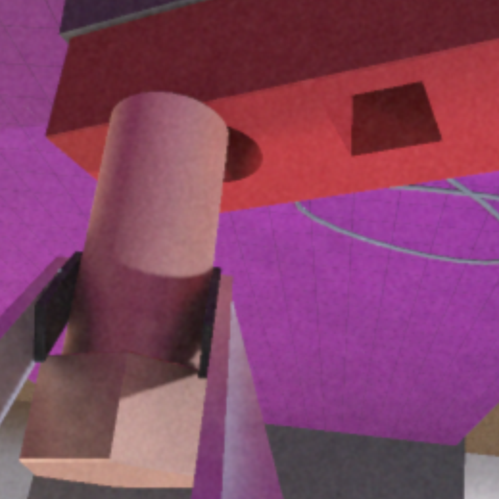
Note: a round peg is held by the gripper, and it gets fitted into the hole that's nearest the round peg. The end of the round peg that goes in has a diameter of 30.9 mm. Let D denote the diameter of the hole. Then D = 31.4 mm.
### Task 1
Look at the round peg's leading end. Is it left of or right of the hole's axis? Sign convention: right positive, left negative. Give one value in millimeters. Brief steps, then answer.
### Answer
Tip at (171,123), hole at (209,154)
Gap along the axis ≈ 1.2 mm
Pushed straight in, it lands at (171,119)
Its miss has a component of 41.9 px left
Scale that way ≈ 3.63 px/mm
Offset = 41.9 / 3.63 = 11.5 mm
Final answer: -11.5
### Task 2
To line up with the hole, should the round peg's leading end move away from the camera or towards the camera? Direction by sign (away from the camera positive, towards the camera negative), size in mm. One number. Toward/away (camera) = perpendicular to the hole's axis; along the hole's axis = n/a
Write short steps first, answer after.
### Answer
Tip at (171,123), hole at (209,154)
Gap along the axis ≈ 1.2 mm
Pushed straight in, it lands at (171,119)
Its miss has a component of 28.0 px towards the camera
Scale that way ≈ 2.02 px/mm
Offset = 28.0 / 2.02 = 13.9 mm
Final answer: 13.9
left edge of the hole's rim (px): (154,145)
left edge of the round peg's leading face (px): (120,114)
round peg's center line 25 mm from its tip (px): (158,204)
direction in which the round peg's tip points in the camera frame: [0.05, -0.90, 0.44]
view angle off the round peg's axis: 55 degrees
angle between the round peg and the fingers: 45 degrees
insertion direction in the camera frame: [0.05, -0.90, 0.44]
